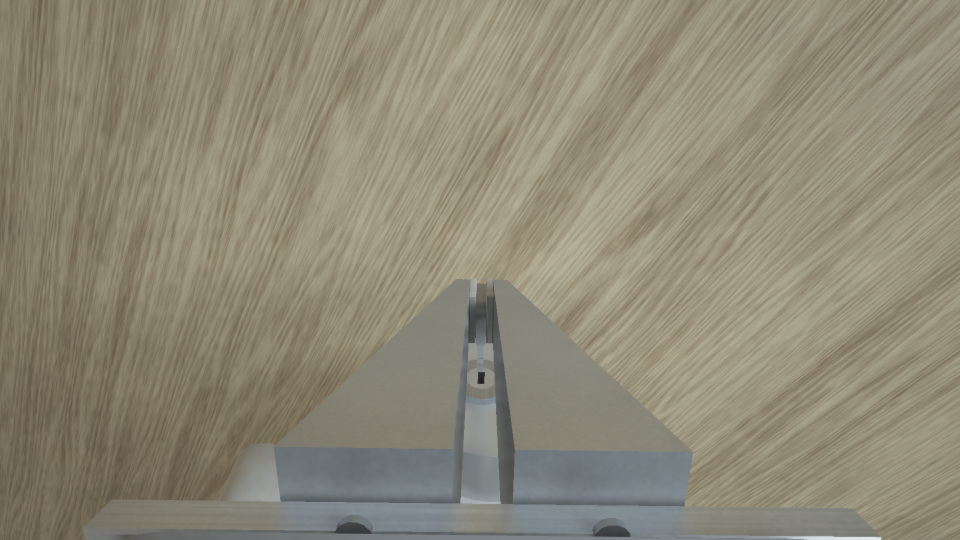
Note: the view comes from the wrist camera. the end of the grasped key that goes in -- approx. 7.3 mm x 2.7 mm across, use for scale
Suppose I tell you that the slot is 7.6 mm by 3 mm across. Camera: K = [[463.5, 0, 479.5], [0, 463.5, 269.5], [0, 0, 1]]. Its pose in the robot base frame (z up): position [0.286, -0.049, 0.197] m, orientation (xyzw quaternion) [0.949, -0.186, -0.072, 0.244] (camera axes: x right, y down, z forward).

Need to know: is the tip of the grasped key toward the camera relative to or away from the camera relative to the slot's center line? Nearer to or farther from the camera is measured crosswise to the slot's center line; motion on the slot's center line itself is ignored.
Toward
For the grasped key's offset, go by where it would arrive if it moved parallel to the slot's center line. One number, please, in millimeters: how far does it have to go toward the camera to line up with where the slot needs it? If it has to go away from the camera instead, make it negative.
-2.5 mm
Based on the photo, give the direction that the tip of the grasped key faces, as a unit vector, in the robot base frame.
[-0.40, -0.91, -0.13]
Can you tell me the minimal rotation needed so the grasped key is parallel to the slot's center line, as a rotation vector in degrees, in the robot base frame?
[-6, 3, -2]
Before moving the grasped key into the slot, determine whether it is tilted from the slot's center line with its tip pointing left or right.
Right
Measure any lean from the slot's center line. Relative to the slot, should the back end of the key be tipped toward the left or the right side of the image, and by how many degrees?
Toward the right side, 2 degrees
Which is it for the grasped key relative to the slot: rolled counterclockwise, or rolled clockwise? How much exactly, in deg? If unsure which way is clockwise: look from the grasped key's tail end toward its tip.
3° counterclockwise
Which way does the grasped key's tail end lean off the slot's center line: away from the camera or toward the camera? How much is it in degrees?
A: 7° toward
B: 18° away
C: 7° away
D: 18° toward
A
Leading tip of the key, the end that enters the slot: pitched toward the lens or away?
Away
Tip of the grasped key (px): (480, 370)
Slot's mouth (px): (481, 377)
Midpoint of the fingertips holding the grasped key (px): (481, 300)
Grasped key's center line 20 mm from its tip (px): (480, 336)
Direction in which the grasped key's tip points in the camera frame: [-0.01, 0.80, 0.60]
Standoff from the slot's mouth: 6.6 mm
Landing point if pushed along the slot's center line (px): (479, 381)
